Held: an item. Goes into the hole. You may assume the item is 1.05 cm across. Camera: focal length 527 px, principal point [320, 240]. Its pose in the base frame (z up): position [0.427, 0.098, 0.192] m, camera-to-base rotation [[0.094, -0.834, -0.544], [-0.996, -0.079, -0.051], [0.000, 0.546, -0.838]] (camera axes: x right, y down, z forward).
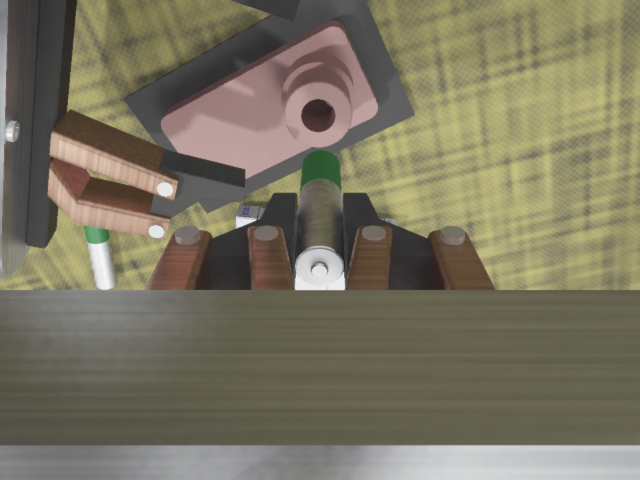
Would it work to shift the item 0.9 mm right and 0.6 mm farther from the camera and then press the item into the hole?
No. That move goes the wrong way. Swing the item's rear end 3 deg closer to the camera, pivoting on its tip. Shift the item 0.9 mm left and 0.6 mm farther from the camera. Then guide it straight in.
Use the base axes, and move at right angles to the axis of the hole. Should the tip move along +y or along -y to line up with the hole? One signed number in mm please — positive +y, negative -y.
0.9
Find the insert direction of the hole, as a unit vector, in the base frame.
[0.00, 0.00, -1.00]
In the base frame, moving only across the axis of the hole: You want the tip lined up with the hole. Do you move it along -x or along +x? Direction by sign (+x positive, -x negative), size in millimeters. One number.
-0.7
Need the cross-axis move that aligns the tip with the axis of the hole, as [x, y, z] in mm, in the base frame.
[-0.7, 0.9, 0.0]
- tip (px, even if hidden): [321, 166]
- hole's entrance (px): [318, 115]
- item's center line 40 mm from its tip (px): [319, 255]
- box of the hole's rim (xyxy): [301, 99, 335, 132]
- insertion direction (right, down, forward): [0.00, -0.55, 0.84]
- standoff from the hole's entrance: 41.5 mm
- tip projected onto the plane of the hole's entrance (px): [320, 114]
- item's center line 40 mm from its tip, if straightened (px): [321, 248]
